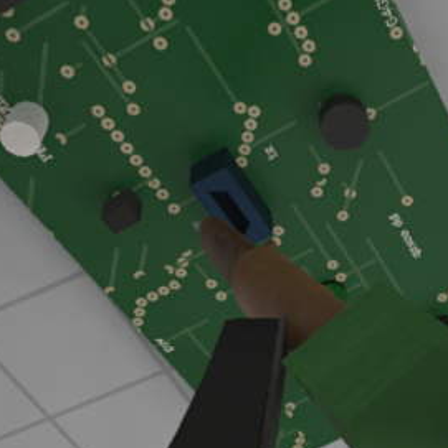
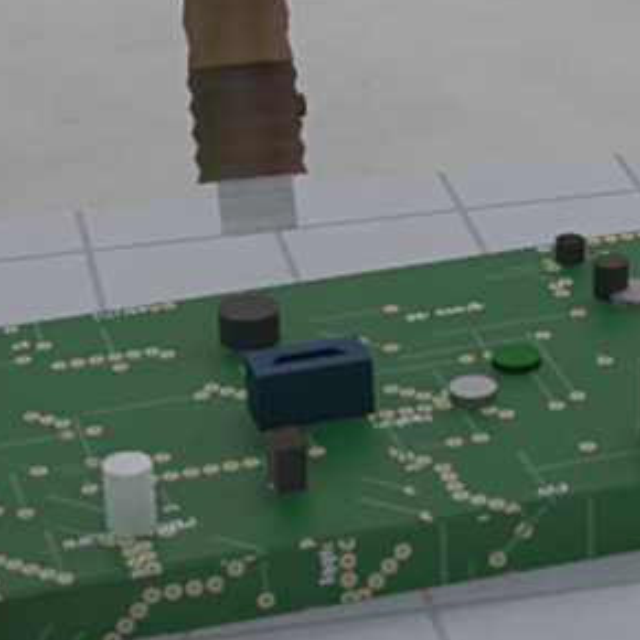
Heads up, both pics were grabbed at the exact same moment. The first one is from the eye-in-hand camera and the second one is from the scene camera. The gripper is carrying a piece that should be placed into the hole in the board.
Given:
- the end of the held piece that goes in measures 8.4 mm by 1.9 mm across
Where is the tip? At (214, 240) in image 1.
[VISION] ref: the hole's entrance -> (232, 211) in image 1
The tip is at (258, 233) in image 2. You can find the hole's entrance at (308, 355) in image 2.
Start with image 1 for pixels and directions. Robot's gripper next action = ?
Tilt the piece's rear end 22° to the left and 12° further from the camera, pivoting on its tip. Move the piece 0.0024 m to the right and 0.0040 m further from the camera. Then push it straight in.
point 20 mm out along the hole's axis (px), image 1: (232, 285)
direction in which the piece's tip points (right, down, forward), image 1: [-0.51, -0.41, 0.76]
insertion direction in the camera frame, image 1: [-0.14, -0.61, 0.78]
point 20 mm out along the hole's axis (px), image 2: (299, 189)
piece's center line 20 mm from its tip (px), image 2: (239, 50)
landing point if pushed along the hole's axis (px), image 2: (266, 361)
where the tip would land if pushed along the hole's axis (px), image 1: (216, 186)
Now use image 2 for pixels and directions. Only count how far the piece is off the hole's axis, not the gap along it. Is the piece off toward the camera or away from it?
toward
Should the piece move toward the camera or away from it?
away
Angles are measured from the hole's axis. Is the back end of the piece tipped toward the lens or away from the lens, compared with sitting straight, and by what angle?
Away from the lens, 24°
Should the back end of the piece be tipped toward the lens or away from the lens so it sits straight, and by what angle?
Toward the lens, 24°
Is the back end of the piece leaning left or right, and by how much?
Left, 3°
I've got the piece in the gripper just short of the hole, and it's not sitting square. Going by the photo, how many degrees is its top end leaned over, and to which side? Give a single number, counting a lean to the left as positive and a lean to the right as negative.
3°
